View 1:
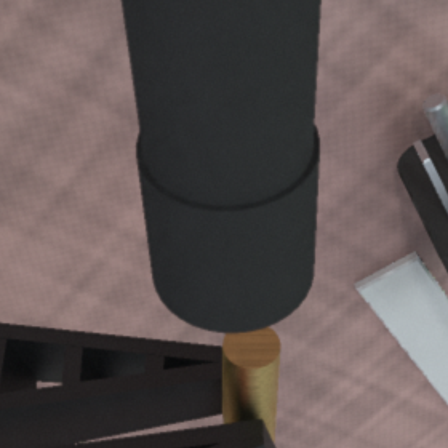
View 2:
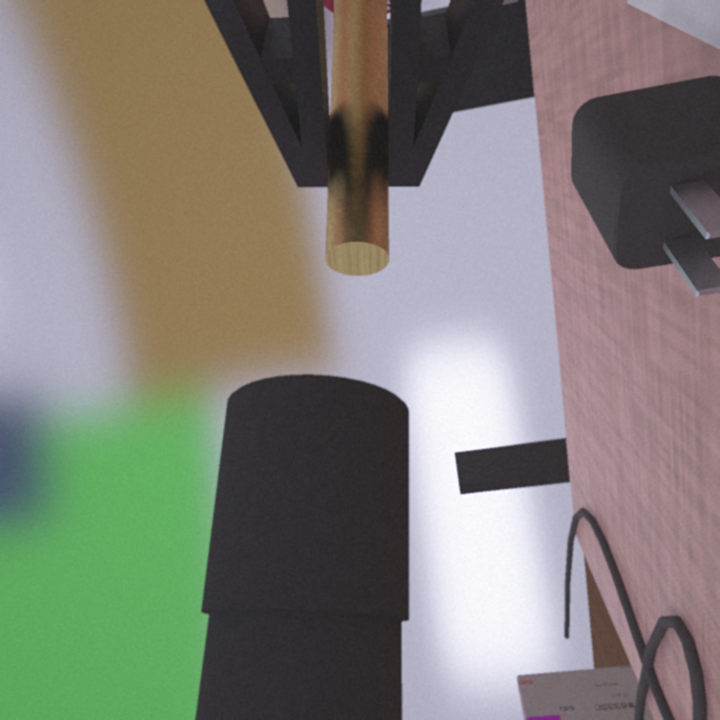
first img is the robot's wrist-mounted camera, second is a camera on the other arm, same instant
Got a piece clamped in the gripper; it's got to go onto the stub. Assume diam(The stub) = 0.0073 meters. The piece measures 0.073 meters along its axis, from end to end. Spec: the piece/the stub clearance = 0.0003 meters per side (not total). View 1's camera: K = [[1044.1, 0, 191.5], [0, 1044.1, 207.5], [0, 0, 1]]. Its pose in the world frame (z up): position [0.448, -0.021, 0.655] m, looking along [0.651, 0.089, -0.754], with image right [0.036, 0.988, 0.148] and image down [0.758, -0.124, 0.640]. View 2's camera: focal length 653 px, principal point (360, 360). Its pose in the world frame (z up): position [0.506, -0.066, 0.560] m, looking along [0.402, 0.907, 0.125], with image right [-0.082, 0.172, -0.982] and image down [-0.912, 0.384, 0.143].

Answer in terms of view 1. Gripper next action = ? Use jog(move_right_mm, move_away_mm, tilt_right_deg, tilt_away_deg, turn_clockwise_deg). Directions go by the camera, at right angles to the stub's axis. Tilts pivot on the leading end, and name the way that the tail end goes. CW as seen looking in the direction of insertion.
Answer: jog(2.4, 3.6, 2, 1, 0)
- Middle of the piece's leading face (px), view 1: (232, 269)
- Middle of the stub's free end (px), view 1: (251, 344)
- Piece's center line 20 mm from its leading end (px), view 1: (227, 136)
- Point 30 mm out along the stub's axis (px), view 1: (256, 172)
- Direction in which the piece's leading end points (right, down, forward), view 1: [0.06, 0.68, 0.73]
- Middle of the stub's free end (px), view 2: (357, 259)
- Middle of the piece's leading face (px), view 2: (318, 409)
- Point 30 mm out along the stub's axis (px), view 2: (353, 530)
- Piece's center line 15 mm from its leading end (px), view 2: (309, 567)
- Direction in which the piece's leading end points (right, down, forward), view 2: [0.03, -0.91, 0.42]
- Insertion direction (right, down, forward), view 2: [0.01, -0.92, 0.39]
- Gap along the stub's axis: 18.6 mm
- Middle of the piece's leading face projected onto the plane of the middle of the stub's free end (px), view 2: (324, 247)
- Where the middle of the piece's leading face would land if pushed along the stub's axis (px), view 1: (232, 368)
